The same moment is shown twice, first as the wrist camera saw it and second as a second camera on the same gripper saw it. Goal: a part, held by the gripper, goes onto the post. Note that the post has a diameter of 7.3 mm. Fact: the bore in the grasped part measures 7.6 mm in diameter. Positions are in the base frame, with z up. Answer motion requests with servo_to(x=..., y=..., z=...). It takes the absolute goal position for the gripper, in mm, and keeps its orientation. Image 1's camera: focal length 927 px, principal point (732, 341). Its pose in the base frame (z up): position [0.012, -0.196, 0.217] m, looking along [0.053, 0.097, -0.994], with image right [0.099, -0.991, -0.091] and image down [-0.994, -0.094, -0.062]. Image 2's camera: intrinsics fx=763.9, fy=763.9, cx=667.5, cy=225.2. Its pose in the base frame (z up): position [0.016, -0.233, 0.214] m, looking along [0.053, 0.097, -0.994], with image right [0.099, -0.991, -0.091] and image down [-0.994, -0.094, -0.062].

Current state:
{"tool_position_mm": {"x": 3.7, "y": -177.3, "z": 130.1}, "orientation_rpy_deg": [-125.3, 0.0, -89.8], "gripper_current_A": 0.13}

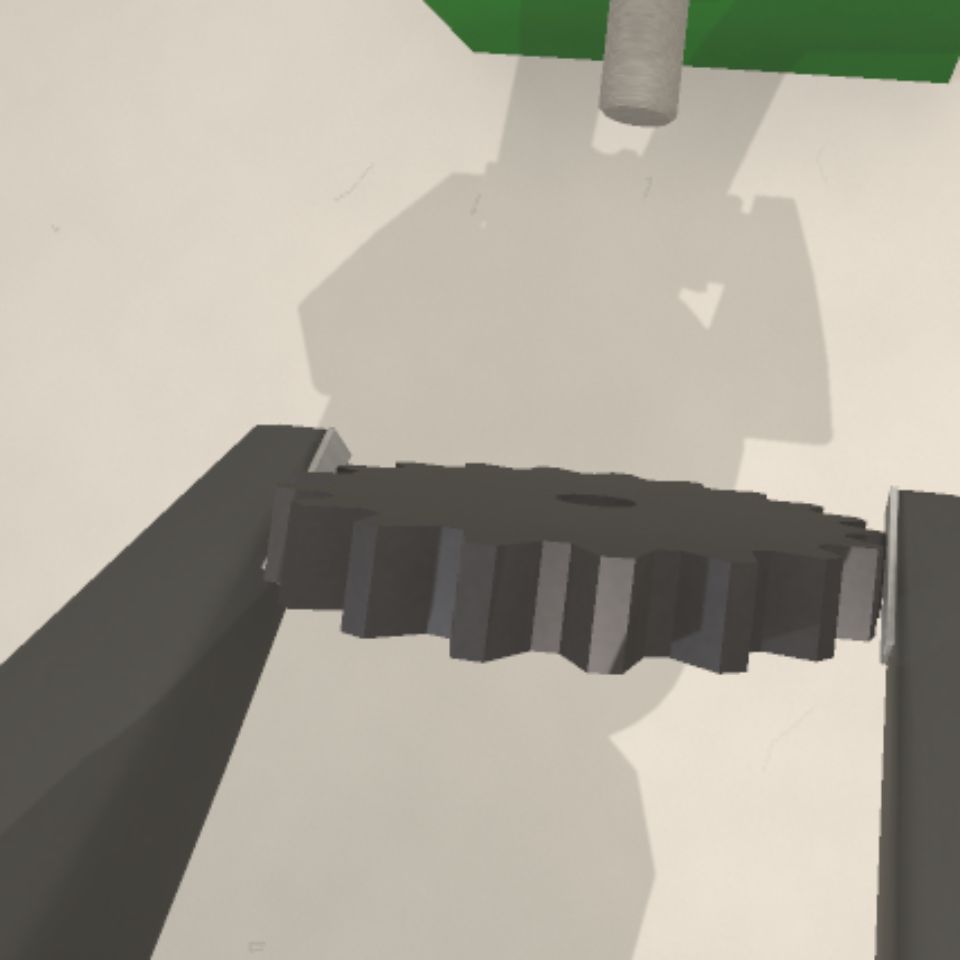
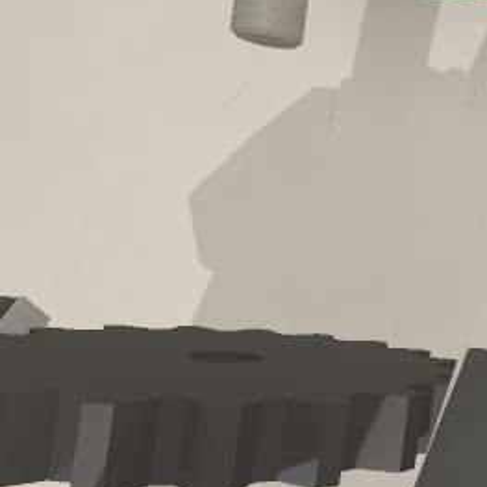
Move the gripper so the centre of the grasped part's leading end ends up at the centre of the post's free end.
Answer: servo_to(x=39.4, y=-177.3, z=130.2)
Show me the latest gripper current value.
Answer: 0.13 A
